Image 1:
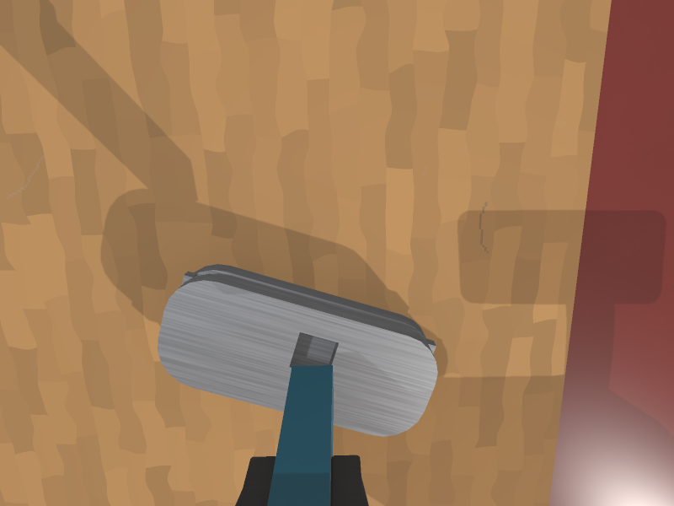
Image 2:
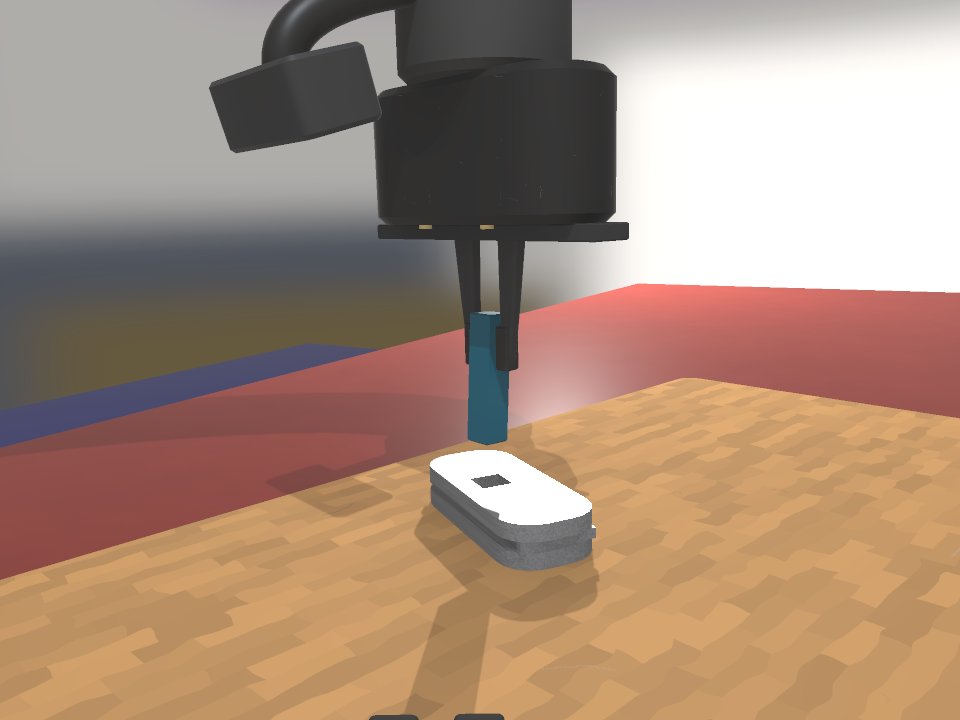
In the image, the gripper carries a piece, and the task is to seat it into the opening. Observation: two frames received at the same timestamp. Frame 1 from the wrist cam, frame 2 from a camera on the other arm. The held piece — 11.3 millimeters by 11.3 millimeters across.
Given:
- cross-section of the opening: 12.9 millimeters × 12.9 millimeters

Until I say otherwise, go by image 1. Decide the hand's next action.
Swing the piece's rear end 3.5° closer to the camera, pivoting on its tip. Twist it 18.2° clockwise, as seen from its rear end. Move the piece 0.6 mm left and 0.9 mm farther from the camera. Then guide it straight in.
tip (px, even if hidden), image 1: [313, 381]
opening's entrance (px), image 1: [313, 355]
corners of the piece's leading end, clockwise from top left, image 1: [294, 366], [330, 365], [331, 396], [296, 396]
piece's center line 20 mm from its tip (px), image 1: [308, 431]
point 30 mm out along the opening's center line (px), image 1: [308, 412]
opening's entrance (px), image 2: [490, 481]
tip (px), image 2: [487, 440]
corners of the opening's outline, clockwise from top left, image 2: [469, 479], [498, 473], [512, 483], [483, 488]
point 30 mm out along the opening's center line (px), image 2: [489, 409]
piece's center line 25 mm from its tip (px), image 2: [488, 379]
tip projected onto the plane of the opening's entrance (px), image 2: [488, 481]
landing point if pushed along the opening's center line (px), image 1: [316, 352]
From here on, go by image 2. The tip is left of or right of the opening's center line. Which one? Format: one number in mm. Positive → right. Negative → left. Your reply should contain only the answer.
-1.1
